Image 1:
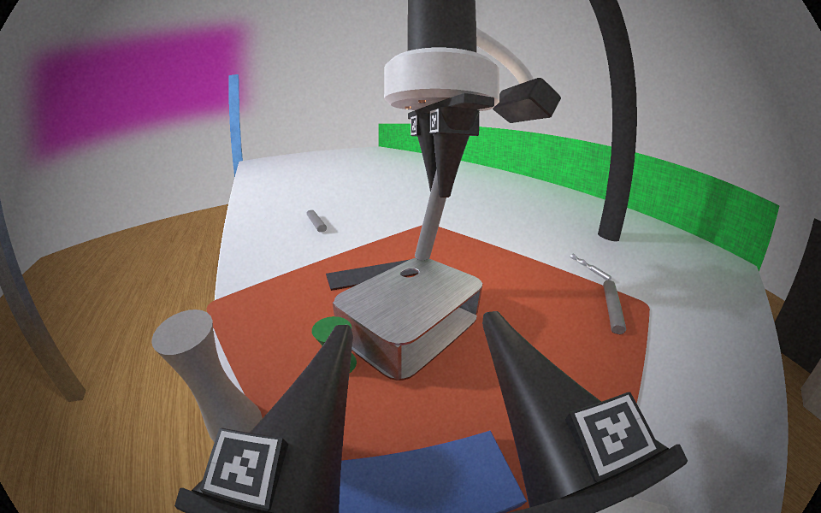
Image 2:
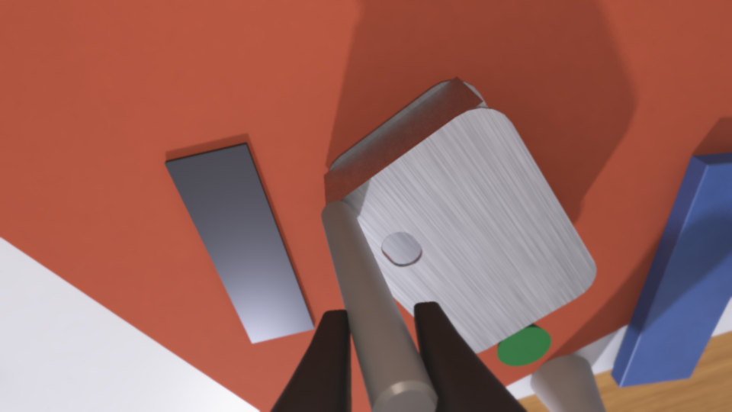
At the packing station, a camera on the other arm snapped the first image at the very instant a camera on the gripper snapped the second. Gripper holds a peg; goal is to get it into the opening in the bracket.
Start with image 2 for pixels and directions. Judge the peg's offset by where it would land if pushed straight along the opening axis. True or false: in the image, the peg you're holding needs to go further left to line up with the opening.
False

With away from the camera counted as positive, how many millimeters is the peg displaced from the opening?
-18.7 mm

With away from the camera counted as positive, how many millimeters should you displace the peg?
18.7 mm

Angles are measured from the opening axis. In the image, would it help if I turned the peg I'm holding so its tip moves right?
Yes

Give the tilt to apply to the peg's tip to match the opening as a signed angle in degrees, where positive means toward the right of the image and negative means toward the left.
+6°

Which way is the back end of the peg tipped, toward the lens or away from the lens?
Toward the lens

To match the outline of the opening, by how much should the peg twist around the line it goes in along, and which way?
Anticlockwise, 10°.

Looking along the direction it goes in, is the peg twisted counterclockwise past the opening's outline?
No.

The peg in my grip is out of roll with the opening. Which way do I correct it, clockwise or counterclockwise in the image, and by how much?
Counterclockwise, by 10°.

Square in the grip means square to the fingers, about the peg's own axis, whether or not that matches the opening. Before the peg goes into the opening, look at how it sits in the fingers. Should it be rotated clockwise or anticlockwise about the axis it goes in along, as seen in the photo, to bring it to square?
It should be rotated clockwise.
